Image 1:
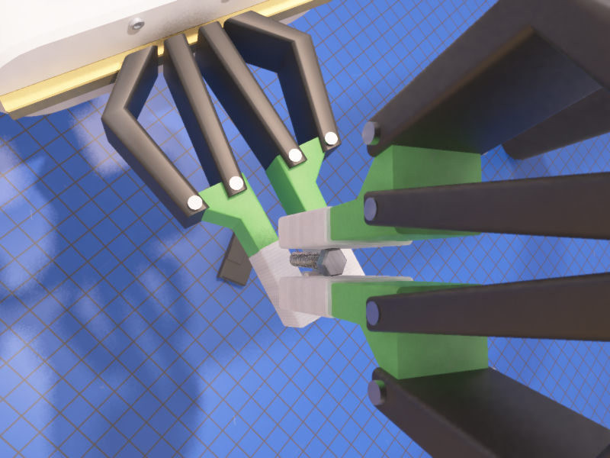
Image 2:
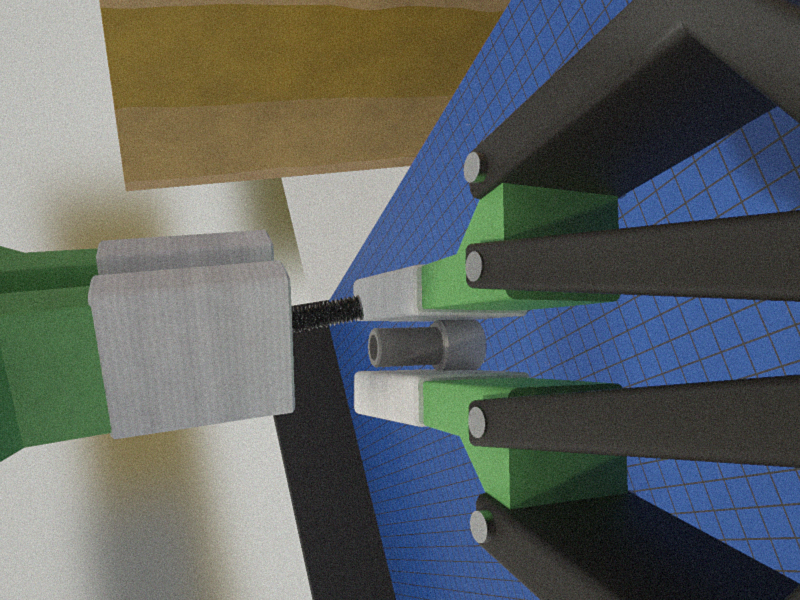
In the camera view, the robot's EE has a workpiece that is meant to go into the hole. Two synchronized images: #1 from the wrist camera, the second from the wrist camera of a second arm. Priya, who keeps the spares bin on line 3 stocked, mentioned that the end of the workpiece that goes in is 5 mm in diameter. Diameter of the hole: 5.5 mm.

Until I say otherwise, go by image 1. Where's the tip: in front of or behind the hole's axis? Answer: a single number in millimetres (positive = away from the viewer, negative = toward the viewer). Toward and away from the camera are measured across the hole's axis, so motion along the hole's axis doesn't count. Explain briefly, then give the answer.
Image 1: tip at [295, 258], hole at [327, 288]
Image 2: tip at [360, 307], hole at [373, 347]
Let g be the gap along the axis, d the offset away from image 1's camera, and s the offset downward in image 1
s ≈ -9.2 mm
In image 1 it looks -11.2 mm out along the axis: 0.37 g + 0.93 d + 0.06 s = -11.2
In image 2 it looks 2.1 mm out along the axis: 0.95 g + 0.15 d + 0.26 s = 2.1
Solving: g = 7.0 mm, d = -14.2 mm
Answer: -14.2
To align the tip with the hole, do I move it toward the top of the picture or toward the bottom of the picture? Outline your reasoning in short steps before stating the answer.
Tip at [295, 258], hole at [327, 288]
Gap along the axis ≈ 7.1 mm
Pushed straight in, it lands at [288, 259]
Its miss has a component of 27.2 px toward the top of the picture
Scale that way ≈ 2.96 px/mm
Offset = 27.2 / 2.96 = 9.2 mm
Answer: Down
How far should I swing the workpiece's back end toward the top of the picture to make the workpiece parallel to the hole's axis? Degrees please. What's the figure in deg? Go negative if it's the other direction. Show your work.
Tip at [295, 258]
20 mm back along its center line: [331, 262]
If it were straight, that would be at [317, 258]
The difference has a component of 3.2 px toward the bottom of the picture
At about 3.47 px/mm, that's 3.2 / 3.47 = 0.9 mm
Its back end leans asin(0.9 / 20) = 3° that way, so its tip points toward the top of the picture
Answer: +3
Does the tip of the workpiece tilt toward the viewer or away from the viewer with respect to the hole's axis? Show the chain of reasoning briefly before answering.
Tip at [295, 258]
20 mm back along its center line: [331, 262]
If it were straight, that would be at [317, 258]
The difference has a component of 14.8 px away from the viewer
At about 3.23 px/mm, that's 14.8 / 3.23 = 4.6 mm
Its back end leans asin(4.6 / 20) = 13° that way, so its tip points toward the viewer
Answer: Toward
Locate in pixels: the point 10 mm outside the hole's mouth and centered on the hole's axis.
[338, 289]
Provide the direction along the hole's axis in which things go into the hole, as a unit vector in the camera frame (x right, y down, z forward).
[-0.33, 0.07, 0.94]
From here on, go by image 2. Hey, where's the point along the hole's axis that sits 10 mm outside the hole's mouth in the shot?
[327, 349]
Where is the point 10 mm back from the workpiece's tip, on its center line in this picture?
[307, 317]
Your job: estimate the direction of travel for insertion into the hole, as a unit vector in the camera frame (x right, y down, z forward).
[0.94, -0.01, 0.34]
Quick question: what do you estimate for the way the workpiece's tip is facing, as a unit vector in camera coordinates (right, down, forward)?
[0.96, -0.19, 0.20]
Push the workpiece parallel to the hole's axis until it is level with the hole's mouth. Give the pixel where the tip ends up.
[396, 306]
